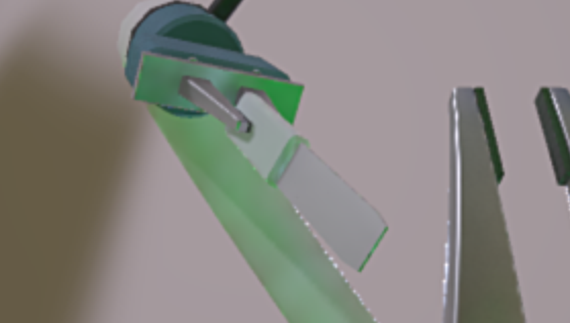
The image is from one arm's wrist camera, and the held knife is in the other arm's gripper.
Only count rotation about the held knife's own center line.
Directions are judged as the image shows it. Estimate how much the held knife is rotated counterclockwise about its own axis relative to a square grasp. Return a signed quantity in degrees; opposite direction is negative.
-15
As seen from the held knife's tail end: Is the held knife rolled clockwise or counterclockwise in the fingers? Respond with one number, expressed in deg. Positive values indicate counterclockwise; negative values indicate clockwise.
15
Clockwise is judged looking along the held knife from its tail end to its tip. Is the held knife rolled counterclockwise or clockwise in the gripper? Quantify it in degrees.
15° counterclockwise
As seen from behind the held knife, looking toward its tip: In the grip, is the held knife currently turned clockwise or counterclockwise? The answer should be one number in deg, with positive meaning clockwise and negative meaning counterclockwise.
-15
